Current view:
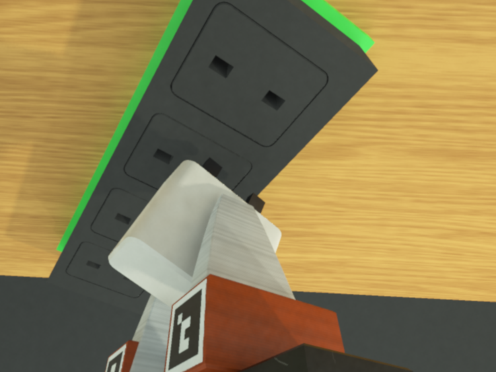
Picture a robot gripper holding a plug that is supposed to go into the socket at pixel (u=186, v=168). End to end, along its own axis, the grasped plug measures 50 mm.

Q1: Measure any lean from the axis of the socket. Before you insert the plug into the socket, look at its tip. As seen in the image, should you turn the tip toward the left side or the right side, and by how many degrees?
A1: The left side, 18 degrees

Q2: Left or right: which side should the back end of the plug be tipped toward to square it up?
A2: Right

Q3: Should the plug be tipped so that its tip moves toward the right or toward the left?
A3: Its tip should move toward the left.

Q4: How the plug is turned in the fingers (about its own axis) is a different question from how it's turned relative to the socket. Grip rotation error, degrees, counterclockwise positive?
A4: -3°

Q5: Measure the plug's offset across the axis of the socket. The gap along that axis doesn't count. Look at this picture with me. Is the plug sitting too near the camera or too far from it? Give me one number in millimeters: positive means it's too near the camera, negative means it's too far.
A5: +4.9 mm

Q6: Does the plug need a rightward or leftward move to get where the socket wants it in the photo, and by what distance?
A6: Leftward, 20.3 mm

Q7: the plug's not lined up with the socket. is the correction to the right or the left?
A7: to the left

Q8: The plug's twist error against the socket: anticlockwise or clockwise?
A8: The twist error is clockwise.

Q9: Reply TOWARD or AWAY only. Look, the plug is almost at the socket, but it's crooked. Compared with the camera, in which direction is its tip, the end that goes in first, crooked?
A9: TOWARD

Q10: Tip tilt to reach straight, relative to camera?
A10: 6° away from the camera.

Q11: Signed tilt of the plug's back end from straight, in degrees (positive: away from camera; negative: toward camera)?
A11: +6°
